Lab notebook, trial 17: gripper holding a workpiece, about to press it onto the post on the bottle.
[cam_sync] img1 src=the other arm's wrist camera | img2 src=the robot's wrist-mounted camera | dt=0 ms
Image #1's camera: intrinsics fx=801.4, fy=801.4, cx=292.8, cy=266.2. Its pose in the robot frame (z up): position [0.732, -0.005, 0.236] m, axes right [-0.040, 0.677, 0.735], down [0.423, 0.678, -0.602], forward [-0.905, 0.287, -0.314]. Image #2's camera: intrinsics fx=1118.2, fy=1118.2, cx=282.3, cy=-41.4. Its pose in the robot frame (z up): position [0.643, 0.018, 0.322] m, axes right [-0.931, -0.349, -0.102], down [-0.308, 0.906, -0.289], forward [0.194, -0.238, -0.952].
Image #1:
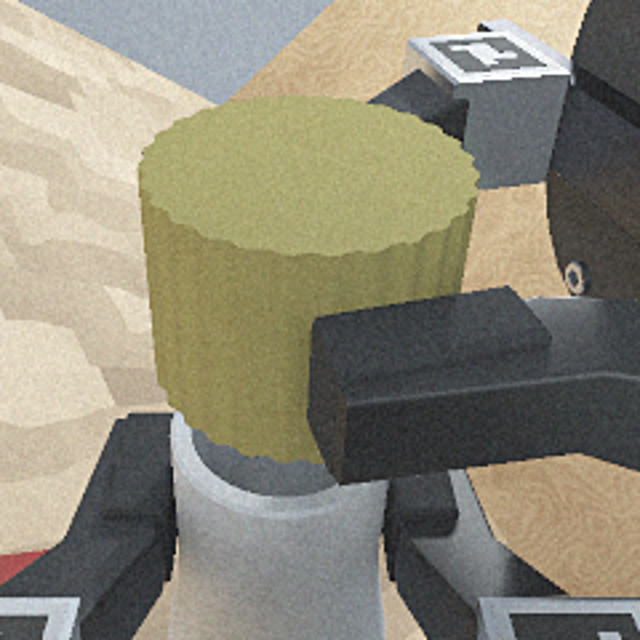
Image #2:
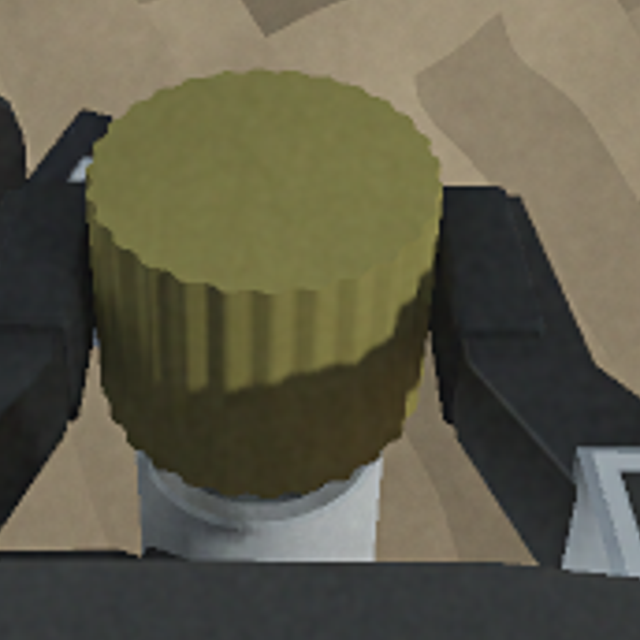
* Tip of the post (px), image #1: (282, 423)
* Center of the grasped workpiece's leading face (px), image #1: (300, 353)
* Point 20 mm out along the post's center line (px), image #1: (286, 288)
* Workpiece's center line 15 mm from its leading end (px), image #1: (305, 241)
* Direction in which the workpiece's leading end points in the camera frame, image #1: [-0.03, 0.82, 0.57]
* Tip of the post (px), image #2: (259, 413)
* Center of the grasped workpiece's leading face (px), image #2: (262, 357)
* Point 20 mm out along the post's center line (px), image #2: (261, 271)
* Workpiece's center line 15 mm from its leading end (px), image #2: (263, 242)
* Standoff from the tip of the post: 10 mm
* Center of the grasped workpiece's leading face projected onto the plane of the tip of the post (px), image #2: (261, 429)
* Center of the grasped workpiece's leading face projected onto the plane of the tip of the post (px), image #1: (297, 419)
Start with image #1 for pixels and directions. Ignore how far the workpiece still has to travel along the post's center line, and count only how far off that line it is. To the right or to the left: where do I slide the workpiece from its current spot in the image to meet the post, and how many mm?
To the left, 2 mm
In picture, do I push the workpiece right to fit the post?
No
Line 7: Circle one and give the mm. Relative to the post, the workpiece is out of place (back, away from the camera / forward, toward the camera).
Back, away from the camera, 1 mm
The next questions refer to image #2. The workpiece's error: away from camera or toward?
Toward the camera.
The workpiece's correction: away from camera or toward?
Away from the camera.
